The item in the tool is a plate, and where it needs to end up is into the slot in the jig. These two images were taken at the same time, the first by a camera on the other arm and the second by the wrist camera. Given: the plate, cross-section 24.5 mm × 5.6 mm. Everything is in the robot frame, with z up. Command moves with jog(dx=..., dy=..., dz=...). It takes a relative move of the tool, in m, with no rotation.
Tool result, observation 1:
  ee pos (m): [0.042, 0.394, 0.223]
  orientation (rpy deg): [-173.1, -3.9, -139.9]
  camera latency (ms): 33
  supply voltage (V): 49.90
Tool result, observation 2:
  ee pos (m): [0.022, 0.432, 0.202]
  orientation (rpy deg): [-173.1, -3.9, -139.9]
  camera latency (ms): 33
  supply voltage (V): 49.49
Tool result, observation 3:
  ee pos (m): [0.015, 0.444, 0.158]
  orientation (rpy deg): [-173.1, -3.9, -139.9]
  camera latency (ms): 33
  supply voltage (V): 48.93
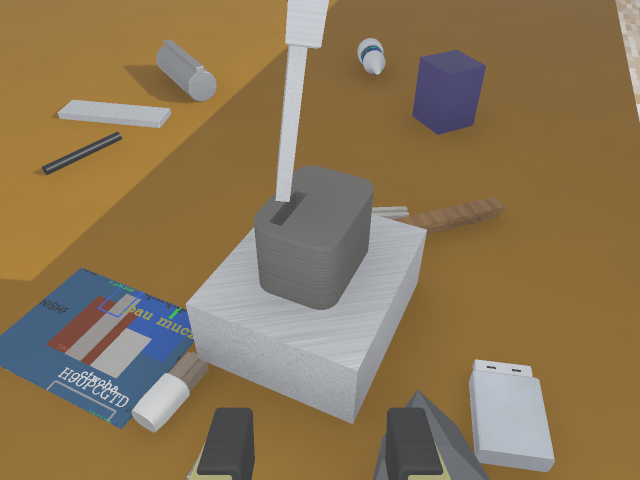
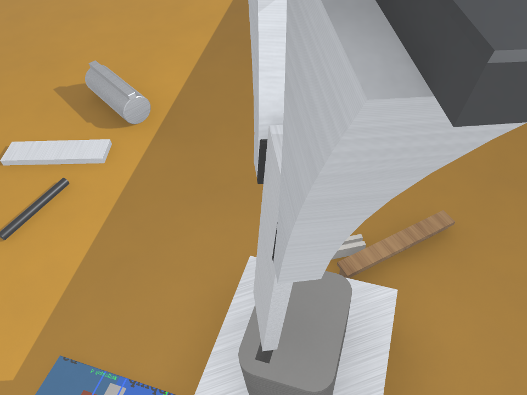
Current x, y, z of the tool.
[0.015, 0.444, 0.158]

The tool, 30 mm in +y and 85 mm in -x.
jog(dx=-0.085, dy=0.030, dz=0.000)

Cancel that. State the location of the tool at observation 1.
[0.042, 0.394, 0.223]
